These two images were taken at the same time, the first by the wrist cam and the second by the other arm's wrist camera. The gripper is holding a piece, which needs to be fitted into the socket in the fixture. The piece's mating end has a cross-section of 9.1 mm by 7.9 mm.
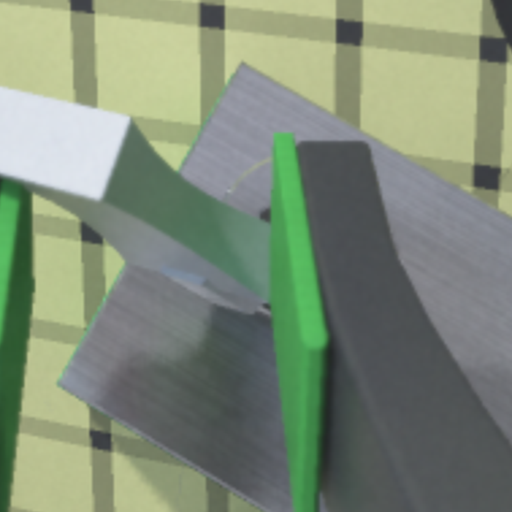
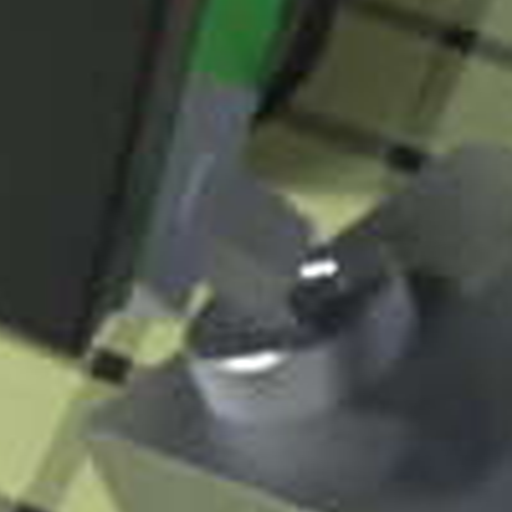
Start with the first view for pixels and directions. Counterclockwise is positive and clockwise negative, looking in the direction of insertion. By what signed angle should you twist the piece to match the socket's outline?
-11°

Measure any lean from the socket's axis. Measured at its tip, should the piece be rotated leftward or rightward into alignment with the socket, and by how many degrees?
Leftward, 31°

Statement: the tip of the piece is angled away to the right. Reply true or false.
true

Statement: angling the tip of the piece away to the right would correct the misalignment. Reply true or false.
false

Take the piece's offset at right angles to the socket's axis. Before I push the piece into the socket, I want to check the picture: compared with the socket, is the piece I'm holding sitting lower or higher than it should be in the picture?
lower

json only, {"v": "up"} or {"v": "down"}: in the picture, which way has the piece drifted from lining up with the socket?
{"v": "down"}

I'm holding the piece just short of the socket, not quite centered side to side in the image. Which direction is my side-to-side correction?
Rightward.

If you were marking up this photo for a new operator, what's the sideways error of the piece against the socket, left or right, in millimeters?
Left, 6.4 mm

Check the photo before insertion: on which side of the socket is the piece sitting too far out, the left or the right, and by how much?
The left, 6.4 mm

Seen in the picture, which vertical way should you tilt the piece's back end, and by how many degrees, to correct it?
Down, 13°

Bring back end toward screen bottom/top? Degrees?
Toward screen bottom, 13°
